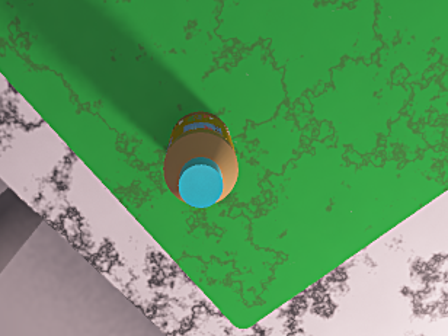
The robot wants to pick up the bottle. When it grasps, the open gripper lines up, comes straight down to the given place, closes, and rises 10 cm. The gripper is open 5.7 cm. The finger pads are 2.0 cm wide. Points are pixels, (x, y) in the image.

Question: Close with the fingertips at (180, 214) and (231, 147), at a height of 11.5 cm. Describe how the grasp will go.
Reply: It's held firmly, and lifts cleanly.
